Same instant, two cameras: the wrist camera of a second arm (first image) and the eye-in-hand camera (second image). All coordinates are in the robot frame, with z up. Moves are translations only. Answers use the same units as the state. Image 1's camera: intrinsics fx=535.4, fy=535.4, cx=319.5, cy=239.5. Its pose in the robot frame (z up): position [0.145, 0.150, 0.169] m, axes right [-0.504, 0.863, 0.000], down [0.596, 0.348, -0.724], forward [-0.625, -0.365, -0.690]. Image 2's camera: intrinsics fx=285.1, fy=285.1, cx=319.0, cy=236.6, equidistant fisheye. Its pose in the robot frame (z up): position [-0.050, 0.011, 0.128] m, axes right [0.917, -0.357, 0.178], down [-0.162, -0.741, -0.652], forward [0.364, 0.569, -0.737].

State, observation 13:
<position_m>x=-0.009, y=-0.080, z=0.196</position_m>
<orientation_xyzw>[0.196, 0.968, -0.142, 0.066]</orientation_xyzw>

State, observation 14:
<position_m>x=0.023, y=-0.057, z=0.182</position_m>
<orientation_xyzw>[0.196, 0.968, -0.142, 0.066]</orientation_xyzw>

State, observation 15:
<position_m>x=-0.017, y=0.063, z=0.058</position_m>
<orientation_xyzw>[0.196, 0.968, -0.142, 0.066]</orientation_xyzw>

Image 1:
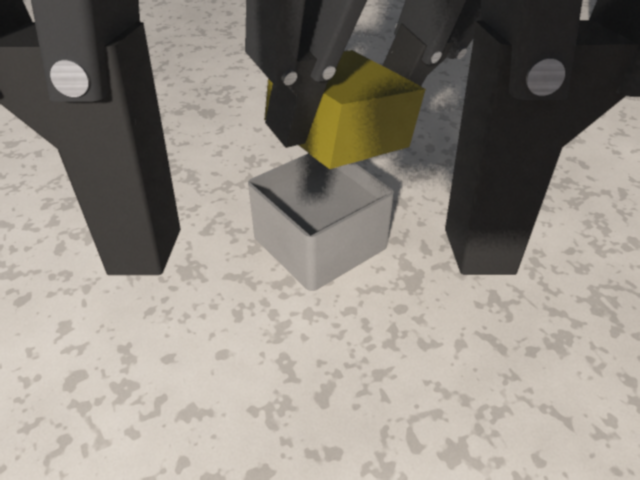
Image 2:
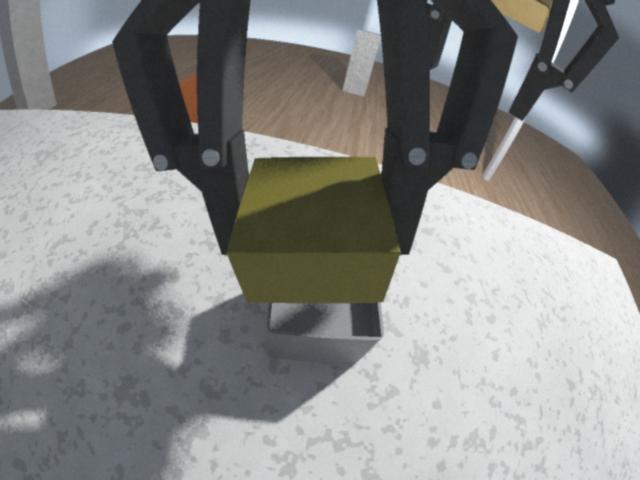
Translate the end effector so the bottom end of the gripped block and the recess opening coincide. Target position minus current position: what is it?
x=0.008, y=-0.003, z=-0.022
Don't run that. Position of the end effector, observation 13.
x=-0.009, y=-0.080, z=0.196
